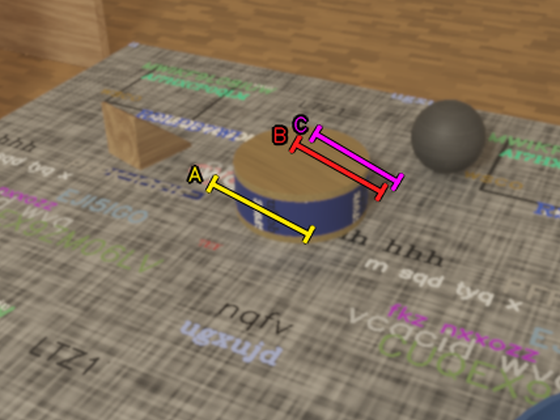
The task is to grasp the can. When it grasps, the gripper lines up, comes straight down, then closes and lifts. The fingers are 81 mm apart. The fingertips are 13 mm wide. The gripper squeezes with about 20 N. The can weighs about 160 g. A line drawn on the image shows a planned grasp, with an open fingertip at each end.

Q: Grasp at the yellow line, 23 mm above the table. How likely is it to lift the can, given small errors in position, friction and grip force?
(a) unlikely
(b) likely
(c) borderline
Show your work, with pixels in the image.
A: Open fingertips: (212, 183) and (308, 234)
Way in: clear.
The fingers overlap it by 12 mm from their tips.
They only catch its edge, so the first finger pushes it aside.
Answer: a
